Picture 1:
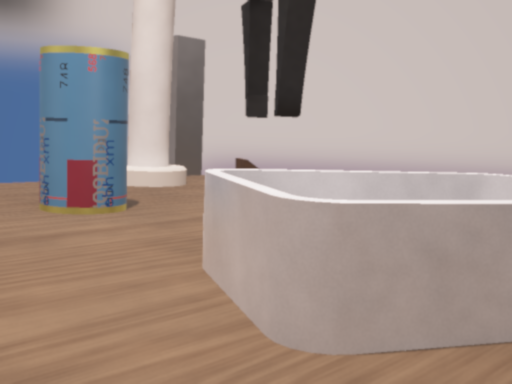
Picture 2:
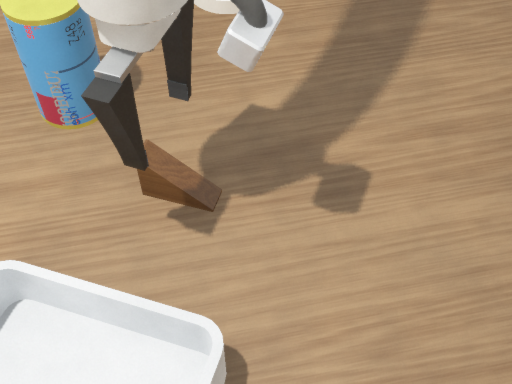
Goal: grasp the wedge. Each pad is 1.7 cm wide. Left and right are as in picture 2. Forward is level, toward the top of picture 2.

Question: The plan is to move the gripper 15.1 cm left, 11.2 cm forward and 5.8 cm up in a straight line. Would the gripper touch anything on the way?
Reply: Yes
